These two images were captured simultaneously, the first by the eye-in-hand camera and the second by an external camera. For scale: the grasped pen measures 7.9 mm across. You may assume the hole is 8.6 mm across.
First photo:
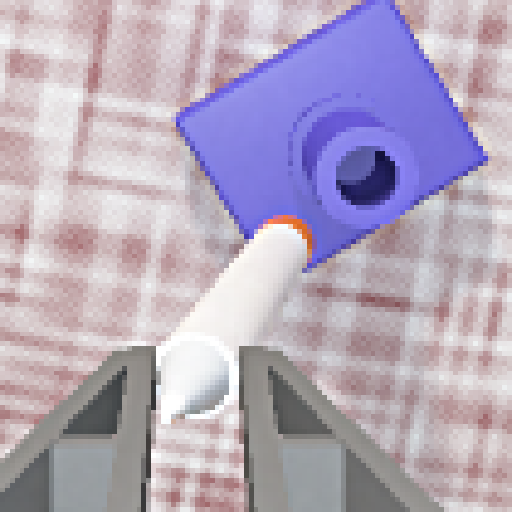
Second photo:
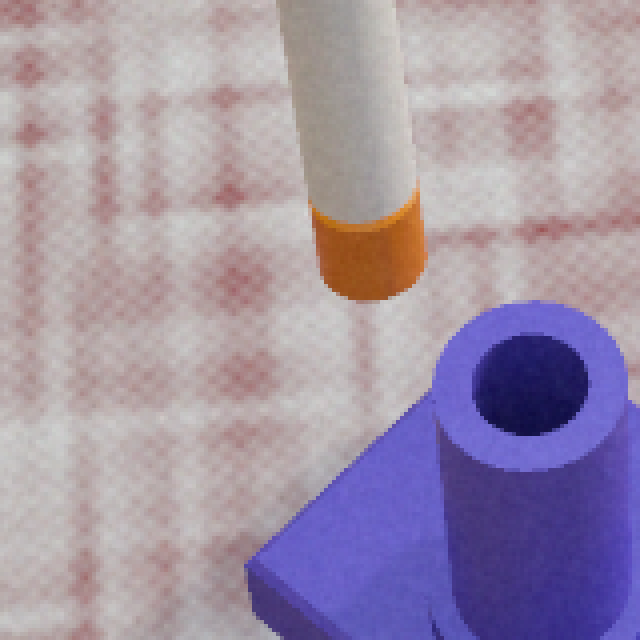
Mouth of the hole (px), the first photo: (366, 177)
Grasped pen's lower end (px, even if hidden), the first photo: (285, 243)
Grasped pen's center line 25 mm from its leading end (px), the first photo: (265, 273)
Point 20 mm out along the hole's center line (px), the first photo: (382, 195)
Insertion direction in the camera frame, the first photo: [-0.01, 0.08, 1.00]
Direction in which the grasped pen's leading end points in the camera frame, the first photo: [0.13, 0.08, 0.99]
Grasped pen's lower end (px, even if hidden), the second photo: (374, 268)
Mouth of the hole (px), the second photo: (530, 384)
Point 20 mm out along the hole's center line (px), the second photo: (521, 238)
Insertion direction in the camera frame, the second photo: [-0.06, 0.62, 0.78]
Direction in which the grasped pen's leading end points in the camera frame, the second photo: [-0.01, 0.72, 0.69]
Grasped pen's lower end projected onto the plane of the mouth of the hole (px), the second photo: (376, 289)
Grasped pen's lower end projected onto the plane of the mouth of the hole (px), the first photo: (284, 239)
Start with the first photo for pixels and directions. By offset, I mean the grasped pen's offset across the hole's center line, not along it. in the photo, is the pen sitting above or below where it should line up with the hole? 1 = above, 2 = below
2
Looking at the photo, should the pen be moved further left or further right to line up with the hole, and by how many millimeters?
Further right, 11.2 mm
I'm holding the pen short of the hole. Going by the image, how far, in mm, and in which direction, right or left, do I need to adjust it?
11.2 mm, right
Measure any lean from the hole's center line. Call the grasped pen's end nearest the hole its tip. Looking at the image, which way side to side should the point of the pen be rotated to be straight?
Left
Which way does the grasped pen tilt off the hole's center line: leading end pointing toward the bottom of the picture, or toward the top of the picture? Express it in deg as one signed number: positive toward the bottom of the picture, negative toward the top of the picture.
0
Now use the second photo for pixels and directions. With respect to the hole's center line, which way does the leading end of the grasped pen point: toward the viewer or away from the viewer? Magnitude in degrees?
8° toward
